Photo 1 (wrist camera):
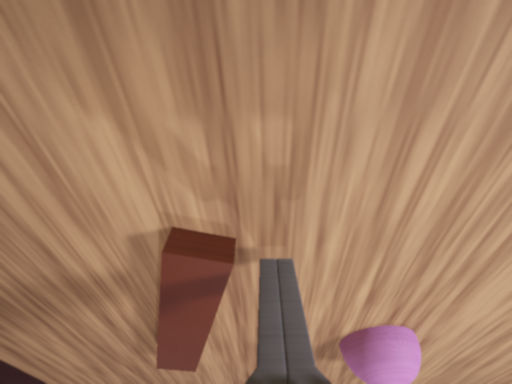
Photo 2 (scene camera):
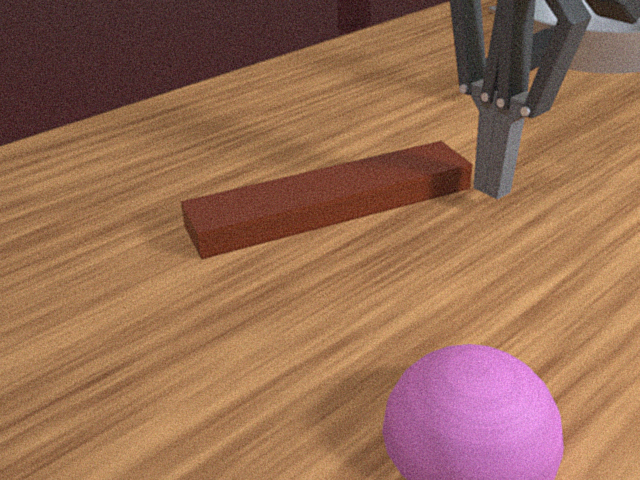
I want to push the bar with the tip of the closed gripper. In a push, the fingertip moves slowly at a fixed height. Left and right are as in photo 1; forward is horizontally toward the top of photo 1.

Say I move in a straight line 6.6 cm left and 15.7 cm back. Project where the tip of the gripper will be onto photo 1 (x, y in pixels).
(197, 366)

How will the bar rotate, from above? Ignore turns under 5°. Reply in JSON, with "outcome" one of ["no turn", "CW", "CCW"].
{"outcome": "no turn"}
